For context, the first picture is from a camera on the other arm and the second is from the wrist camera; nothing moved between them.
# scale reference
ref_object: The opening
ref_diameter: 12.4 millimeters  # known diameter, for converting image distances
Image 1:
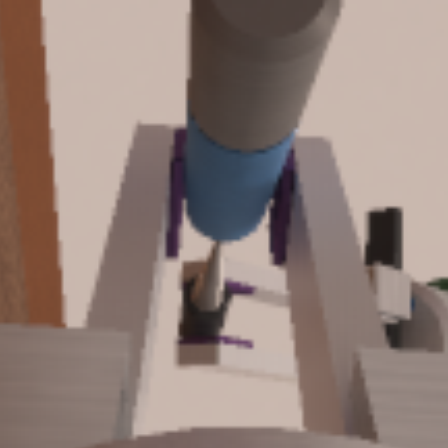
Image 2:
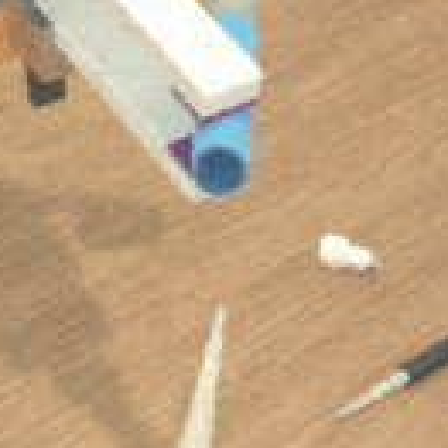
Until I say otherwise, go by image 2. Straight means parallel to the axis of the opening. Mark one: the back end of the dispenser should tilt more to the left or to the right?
right
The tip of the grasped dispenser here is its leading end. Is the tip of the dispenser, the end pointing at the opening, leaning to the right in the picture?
Yes
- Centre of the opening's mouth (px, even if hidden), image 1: [225, 201]
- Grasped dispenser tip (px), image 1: [219, 239]
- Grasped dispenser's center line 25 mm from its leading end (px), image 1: [213, 269]
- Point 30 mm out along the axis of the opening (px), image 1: [218, 237]
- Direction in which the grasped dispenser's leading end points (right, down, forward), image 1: [0.10, -0.31, -0.95]
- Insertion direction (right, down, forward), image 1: [0.08, -0.22, -0.97]
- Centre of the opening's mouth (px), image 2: [219, 172]
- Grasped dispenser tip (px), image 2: [222, 308]
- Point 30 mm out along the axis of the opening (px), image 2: [212, 260]
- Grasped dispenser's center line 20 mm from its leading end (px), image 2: [208, 377]
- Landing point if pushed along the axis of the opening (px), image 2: [231, 171]
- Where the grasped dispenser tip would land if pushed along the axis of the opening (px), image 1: [230, 185]
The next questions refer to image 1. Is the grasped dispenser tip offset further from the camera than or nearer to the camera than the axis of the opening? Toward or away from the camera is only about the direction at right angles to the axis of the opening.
Further
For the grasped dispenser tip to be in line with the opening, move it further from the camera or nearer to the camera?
Nearer
